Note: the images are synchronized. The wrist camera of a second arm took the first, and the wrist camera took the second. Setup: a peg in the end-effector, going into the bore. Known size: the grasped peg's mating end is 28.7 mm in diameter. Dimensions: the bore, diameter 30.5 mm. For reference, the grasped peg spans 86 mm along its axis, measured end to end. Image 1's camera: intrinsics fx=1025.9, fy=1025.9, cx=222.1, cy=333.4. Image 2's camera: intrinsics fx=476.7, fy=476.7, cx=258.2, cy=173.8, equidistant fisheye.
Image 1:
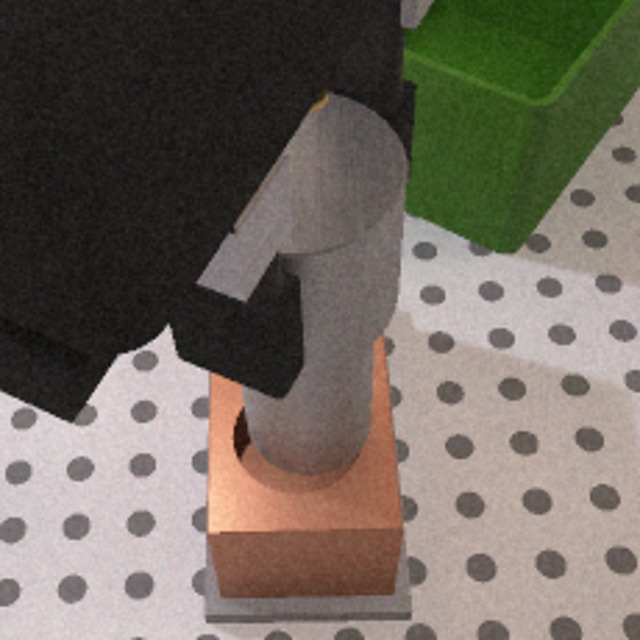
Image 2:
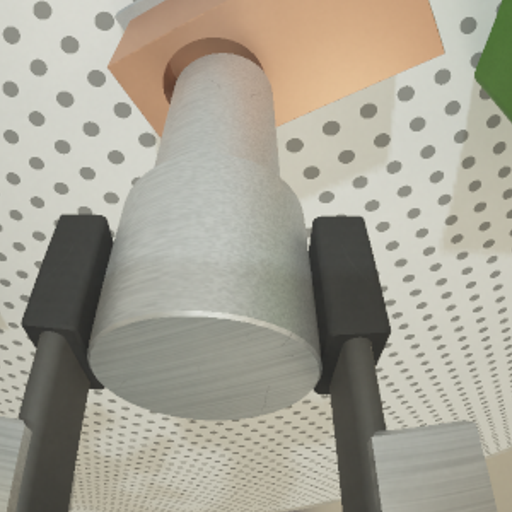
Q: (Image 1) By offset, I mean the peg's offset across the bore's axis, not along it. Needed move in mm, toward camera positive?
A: 1 mm

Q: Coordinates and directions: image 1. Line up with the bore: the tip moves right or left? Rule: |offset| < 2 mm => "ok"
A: left

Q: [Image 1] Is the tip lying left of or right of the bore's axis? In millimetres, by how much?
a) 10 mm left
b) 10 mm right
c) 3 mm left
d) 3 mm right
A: d

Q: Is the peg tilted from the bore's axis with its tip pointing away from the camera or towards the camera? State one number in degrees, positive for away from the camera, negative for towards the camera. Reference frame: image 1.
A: 2

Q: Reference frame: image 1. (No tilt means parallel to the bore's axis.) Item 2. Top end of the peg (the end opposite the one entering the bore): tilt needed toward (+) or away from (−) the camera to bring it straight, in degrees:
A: -2°

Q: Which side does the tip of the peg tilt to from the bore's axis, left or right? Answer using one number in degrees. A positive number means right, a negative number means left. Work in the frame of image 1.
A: 1
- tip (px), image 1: (309, 419)
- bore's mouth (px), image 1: (297, 435)
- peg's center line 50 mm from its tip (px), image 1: (301, 294)
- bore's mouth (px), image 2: (214, 85)
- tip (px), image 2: (223, 98)
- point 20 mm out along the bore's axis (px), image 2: (212, 121)
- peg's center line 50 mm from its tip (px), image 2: (213, 220)
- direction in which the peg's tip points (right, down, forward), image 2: [-0.02, -0.63, 0.78]
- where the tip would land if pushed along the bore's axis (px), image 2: (223, 90)
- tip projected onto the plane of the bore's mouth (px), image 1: (309, 429)
